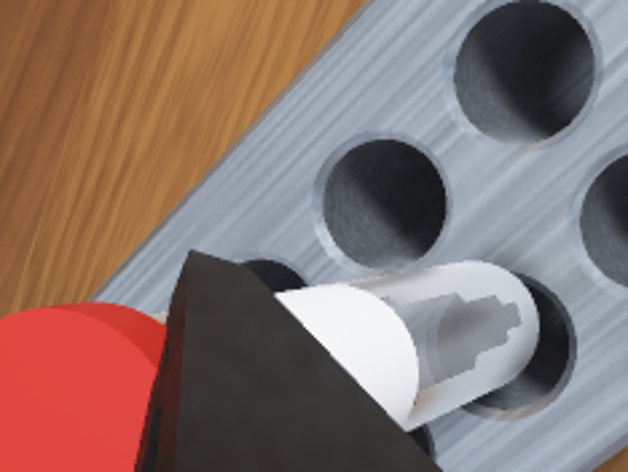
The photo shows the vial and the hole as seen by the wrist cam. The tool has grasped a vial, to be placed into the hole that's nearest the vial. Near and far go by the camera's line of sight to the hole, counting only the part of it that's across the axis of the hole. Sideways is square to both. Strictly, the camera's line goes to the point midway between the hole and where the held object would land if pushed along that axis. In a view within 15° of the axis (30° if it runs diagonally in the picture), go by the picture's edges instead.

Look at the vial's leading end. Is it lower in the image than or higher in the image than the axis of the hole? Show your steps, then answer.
Tip at (474, 326), hole at (498, 346)
Gap along the axis ≈ 4.4 mm
Pushed straight in, it lands at (484, 321)
Its miss has a component of 29.1 px up in the image
Scale that way ≈ 7.35 px/mm
Offset = 29.1 / 7.35 = 4.0 mm
Answer: Higher
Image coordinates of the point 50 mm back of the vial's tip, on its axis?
(338, 370)
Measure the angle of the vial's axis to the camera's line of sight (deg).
16 deg
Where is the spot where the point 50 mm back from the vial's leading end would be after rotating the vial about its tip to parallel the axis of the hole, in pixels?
(329, 403)
